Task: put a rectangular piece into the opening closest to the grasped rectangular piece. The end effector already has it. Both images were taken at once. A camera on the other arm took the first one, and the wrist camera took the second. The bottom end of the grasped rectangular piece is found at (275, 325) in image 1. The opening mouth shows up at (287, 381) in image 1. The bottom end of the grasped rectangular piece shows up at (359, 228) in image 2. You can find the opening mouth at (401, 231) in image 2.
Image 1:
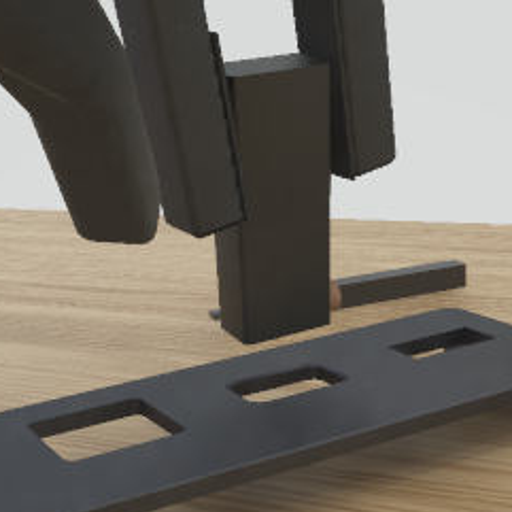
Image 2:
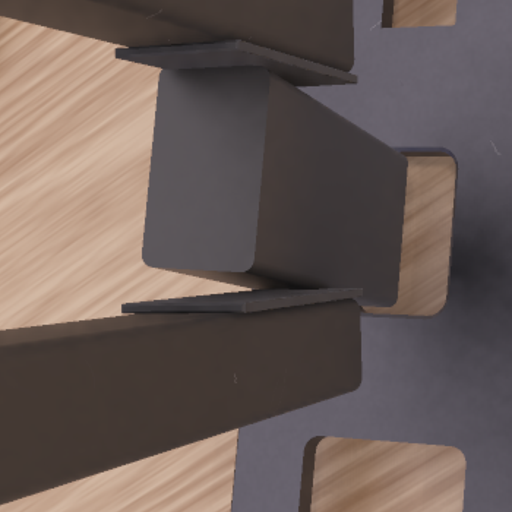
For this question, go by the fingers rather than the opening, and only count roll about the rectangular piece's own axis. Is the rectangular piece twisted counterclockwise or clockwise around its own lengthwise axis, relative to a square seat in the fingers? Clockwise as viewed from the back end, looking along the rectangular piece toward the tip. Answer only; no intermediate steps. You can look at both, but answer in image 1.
clockwise

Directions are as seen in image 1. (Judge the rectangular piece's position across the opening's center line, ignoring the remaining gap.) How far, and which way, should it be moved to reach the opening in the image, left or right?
1.6 mm right

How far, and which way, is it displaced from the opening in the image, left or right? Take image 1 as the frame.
1.6 mm left

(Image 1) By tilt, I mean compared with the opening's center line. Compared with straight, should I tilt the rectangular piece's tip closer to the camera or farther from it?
Closer to the camera.

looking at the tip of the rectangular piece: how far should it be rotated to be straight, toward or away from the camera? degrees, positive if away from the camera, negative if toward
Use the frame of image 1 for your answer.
-7°

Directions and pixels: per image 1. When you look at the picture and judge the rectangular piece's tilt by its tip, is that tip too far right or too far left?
The tip is too far left.

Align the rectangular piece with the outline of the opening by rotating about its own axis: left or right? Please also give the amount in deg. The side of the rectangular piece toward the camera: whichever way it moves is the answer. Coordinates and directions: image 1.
0°

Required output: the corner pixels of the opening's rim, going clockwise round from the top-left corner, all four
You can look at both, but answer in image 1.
(222, 384), (315, 361), (351, 378), (256, 403)

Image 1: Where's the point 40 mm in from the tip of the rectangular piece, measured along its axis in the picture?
(268, 106)

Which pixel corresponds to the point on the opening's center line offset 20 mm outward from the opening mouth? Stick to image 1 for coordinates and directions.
(280, 283)

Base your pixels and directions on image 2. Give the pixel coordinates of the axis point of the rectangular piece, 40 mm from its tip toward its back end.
(233, 177)

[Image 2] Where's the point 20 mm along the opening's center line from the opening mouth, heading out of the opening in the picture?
(335, 206)

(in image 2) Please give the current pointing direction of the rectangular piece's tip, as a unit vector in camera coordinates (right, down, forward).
[0.23, 0.11, 0.97]

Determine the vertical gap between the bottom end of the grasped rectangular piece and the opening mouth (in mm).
11.9 mm

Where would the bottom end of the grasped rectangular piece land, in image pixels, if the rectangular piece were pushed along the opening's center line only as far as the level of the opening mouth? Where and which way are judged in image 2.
(397, 242)

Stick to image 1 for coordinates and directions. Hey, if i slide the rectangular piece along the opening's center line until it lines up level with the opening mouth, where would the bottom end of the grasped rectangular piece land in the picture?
(279, 382)
